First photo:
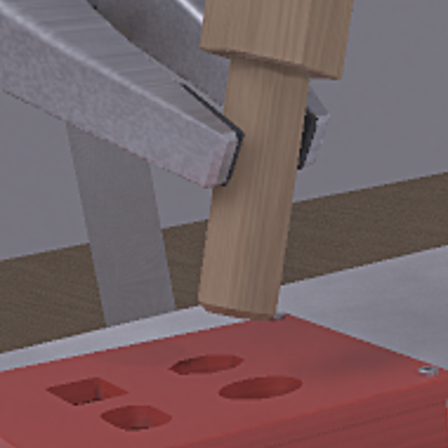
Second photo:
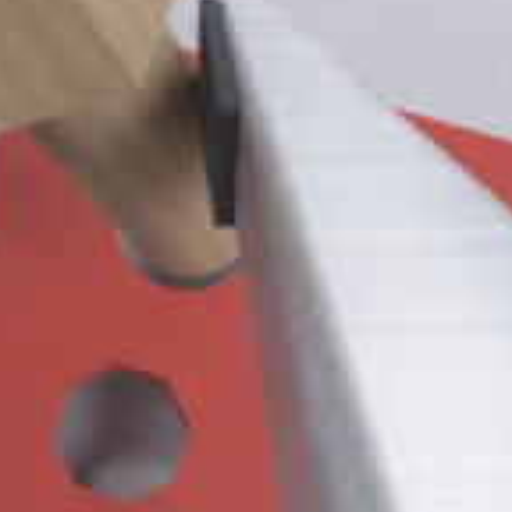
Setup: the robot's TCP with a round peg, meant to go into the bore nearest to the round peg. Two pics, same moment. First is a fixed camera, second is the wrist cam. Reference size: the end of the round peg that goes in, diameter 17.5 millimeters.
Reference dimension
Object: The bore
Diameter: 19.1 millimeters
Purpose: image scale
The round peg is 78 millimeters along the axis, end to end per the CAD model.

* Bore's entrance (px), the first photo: (260,387)
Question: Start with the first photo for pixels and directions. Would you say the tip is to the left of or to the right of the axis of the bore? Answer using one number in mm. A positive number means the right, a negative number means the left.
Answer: -3
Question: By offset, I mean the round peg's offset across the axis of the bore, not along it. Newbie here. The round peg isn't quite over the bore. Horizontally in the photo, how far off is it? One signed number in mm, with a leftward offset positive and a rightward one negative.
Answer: +3 mm
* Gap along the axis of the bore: 17 mm
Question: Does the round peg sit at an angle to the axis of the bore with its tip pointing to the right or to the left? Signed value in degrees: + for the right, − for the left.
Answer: -17
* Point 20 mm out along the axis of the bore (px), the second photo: (194,178)
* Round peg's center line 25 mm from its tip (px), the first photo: (251,207)
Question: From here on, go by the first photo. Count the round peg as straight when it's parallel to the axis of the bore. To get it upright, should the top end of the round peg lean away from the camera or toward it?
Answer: toward
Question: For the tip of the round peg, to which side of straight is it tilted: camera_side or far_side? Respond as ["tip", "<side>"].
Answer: ["tip", "camera_side"]
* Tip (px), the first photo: (236,315)
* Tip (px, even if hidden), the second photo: (197,215)
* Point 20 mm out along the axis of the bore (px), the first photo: (247,304)
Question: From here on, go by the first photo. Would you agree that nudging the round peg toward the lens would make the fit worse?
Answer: No
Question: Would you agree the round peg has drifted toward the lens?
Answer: No
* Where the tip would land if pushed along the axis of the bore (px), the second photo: (189,251)
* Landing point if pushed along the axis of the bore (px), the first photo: (247,386)
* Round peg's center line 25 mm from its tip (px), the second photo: (138,134)
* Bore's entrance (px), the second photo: (185,224)
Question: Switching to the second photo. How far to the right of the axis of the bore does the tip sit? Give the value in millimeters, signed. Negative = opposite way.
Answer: 1
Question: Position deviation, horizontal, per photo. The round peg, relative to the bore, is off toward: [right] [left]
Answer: Right
